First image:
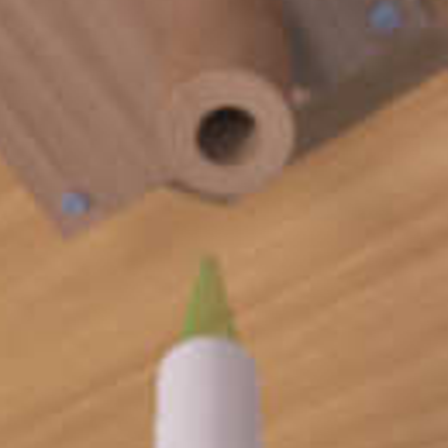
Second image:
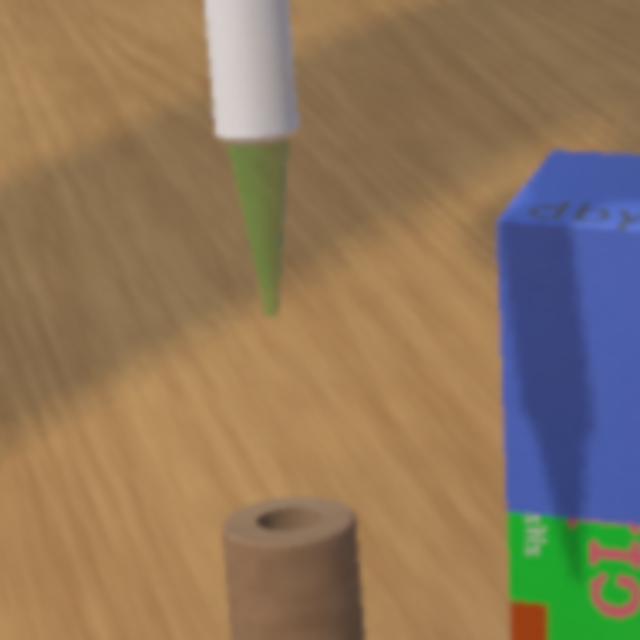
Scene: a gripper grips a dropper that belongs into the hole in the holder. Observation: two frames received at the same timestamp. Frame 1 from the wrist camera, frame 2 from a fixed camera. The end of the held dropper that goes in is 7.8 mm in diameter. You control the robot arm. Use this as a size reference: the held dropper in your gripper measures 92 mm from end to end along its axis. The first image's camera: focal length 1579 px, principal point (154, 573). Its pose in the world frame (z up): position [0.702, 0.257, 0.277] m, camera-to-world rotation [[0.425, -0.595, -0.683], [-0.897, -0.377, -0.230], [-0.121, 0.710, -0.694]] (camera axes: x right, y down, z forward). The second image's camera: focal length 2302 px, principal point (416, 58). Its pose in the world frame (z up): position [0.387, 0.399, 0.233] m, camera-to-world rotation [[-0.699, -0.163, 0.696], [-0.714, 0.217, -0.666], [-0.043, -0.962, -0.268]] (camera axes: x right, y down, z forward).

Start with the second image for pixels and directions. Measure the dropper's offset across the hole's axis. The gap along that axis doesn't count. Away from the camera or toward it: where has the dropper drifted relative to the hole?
Toward it
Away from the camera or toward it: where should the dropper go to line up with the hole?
Away from it
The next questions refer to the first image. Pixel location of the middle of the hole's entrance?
(227, 136)
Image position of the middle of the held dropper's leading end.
(209, 258)
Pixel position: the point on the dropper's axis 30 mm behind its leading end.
(208, 410)
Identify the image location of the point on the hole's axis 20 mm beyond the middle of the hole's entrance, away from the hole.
(229, 213)
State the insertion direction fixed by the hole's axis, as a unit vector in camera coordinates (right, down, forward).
[0.03, -0.67, 0.74]
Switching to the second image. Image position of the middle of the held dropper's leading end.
(272, 315)
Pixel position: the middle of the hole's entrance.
(288, 519)
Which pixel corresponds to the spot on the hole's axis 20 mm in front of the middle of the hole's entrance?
(276, 372)
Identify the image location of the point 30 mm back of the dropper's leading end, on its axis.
(253, 86)
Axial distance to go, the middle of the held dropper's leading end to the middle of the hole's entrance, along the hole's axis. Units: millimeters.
28 mm
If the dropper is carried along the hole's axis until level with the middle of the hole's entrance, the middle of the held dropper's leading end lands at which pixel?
(289, 526)
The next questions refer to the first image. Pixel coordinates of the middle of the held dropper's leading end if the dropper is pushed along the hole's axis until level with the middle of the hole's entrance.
(209, 144)
